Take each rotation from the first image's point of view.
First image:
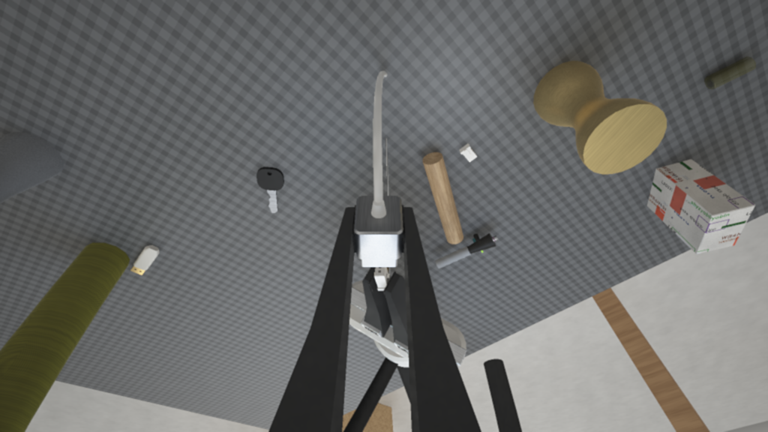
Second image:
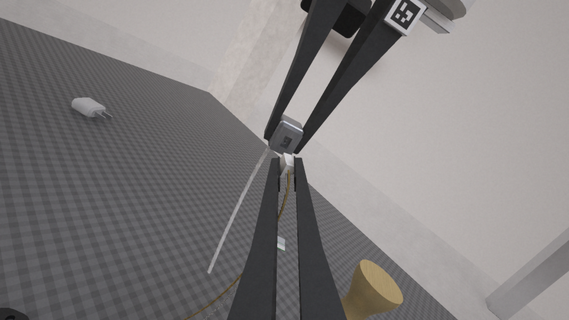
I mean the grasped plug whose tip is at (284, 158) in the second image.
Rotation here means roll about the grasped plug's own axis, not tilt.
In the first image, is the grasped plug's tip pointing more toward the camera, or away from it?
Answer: toward
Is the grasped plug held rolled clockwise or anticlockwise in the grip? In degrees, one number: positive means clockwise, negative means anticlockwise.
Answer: -26.5
